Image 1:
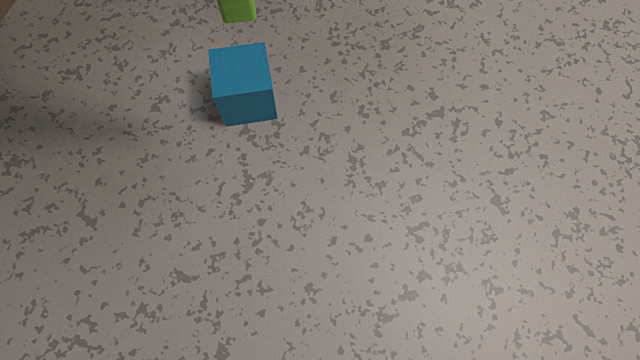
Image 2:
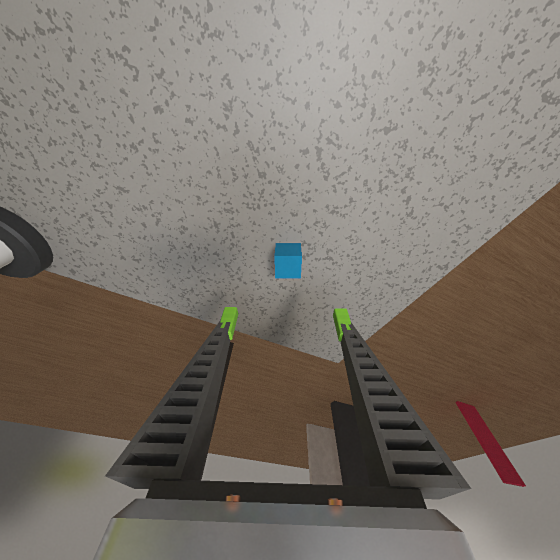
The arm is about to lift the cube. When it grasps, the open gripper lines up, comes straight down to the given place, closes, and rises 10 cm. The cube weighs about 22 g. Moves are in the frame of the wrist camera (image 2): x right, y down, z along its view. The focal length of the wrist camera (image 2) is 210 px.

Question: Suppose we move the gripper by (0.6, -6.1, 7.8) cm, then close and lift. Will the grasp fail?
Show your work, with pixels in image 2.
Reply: Open fingertips: (256, 247) and (320, 247)
Their height above the table: 0.5 cm
Way in: clear.
The fingers overlap it by 2.4 cm from their tips.
Width at the pads: 2.8 cm
Once gripped, the pads press on it head-on.
Weight: about 22 g
Center of mass: (288, 260), 1.1 cm horizontally from the middle of where it's gripped
The pads can hold that.
Answer: No.
